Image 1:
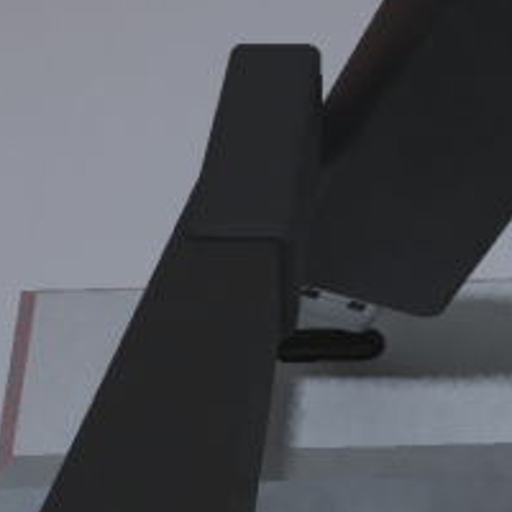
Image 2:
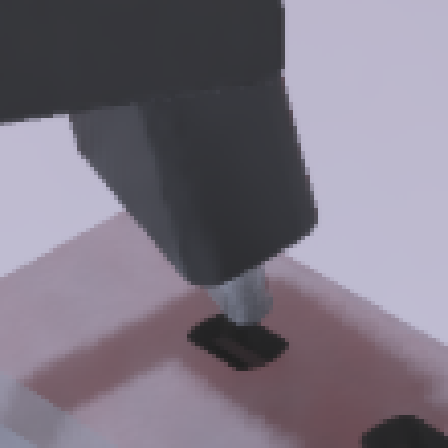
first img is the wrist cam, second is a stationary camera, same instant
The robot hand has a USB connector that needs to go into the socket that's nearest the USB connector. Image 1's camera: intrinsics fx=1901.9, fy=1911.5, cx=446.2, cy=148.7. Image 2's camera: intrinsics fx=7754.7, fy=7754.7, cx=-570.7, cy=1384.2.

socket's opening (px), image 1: [327, 344]
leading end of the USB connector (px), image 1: [318, 310]
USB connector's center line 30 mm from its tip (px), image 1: [485, 59]
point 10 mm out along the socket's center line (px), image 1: [320, 261]
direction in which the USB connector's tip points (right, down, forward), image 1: [-0.41, 0.60, 0.69]
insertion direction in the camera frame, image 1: [0.00, 0.68, 0.73]
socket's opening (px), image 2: [237, 340]
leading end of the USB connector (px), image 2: [222, 277]
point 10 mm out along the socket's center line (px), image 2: [171, 176]
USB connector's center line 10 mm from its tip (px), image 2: [188, 147]
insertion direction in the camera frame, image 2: [0.39, 0.79, 0.47]
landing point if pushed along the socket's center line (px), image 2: [244, 332]
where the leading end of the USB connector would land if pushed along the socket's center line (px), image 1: [320, 337]

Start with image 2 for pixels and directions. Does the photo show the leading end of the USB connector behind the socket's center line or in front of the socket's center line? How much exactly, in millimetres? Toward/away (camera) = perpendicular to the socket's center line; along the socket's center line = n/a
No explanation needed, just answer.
behind, 0.7 mm

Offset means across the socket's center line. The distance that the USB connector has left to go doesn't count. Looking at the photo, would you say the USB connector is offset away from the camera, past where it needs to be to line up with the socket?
Yes

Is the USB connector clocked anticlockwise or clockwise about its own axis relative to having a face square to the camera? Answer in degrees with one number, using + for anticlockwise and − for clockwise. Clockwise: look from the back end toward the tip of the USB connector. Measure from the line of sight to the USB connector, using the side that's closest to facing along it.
18

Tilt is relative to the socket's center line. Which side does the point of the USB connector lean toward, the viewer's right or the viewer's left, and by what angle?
The viewer's left, 5°

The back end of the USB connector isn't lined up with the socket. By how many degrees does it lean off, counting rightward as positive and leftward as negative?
+5°

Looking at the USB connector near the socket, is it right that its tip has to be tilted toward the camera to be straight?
Yes

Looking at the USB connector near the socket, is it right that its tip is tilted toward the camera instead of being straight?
No

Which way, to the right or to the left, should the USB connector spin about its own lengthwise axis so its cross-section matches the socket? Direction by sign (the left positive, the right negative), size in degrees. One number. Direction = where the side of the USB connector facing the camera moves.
-2

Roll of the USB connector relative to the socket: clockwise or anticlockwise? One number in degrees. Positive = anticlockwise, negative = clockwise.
-2
